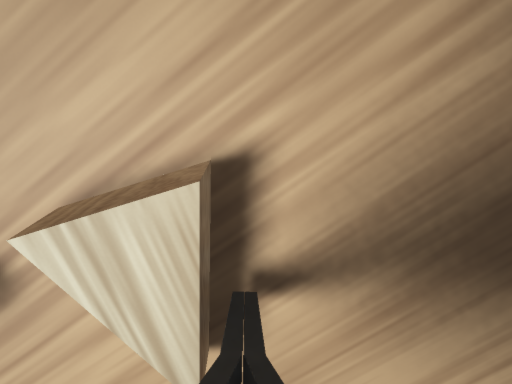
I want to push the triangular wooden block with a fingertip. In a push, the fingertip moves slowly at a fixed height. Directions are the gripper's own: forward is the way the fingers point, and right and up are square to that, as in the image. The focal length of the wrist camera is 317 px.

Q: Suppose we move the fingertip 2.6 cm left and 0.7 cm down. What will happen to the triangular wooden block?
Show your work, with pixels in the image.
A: The push goes from (244, 305) to (174, 320).
In the image, it goes mostly left.
The center of mass is at (151, 265).
The push's line passes below the center of mass.
Pushing left, below the center of mass, turns it clockwise.
Answer: It slides, and turns clockwise by about 25° (seen from above).
